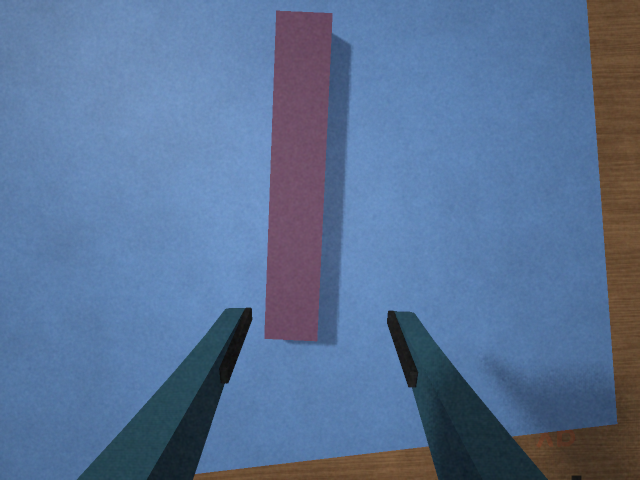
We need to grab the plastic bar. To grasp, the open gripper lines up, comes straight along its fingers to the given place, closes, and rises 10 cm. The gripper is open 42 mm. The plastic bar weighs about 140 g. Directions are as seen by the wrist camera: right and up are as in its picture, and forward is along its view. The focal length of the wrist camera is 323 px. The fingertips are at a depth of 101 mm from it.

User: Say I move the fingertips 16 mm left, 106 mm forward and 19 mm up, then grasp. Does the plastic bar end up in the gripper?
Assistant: No.

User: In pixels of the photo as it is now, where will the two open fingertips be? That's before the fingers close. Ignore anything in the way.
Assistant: (262, 245) and (327, 247)

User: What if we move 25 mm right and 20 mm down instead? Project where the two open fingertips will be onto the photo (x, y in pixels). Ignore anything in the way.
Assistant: (331, 377) and (466, 380)

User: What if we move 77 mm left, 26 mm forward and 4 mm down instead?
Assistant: (68, 307) and (175, 310)

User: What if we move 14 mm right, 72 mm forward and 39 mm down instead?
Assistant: (306, 354) and (384, 356)

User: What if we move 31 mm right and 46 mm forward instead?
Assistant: (341, 290) and (434, 292)
